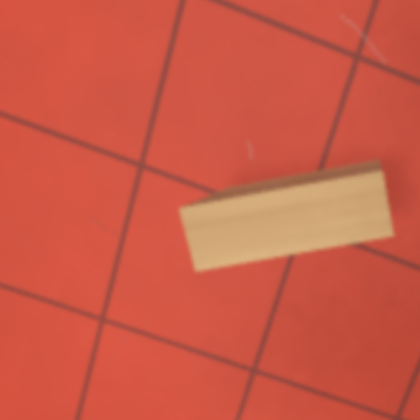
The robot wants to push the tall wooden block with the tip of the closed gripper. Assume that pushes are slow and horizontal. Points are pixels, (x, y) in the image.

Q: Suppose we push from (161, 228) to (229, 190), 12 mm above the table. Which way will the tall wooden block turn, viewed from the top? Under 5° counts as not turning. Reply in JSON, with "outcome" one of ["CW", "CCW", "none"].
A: {"outcome": "CW"}
